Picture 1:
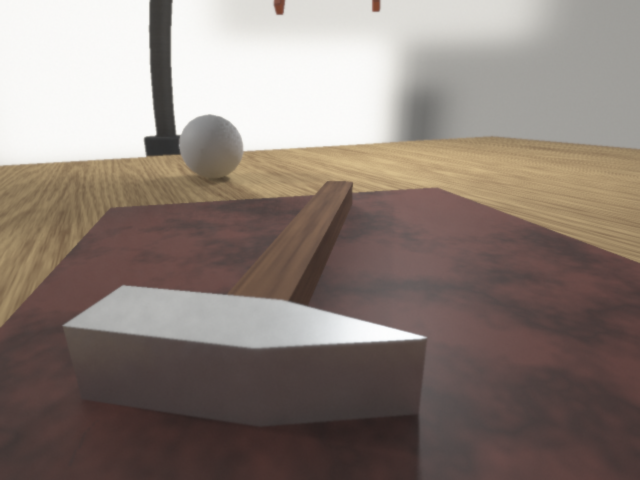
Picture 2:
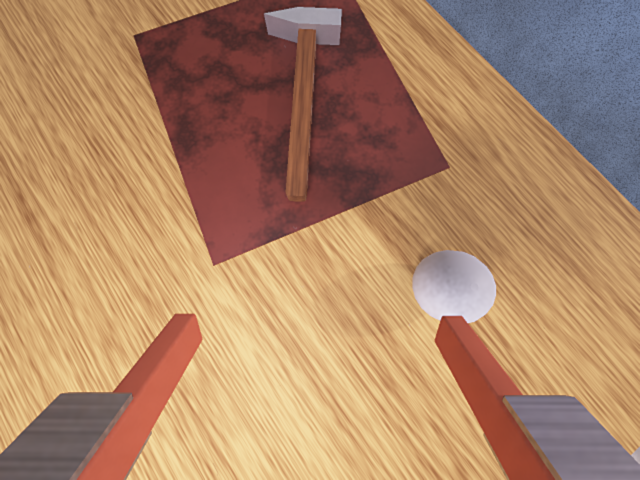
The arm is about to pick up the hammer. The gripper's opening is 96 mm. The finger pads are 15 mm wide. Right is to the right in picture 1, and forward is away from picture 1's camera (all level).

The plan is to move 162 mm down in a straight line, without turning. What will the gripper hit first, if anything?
Nothing
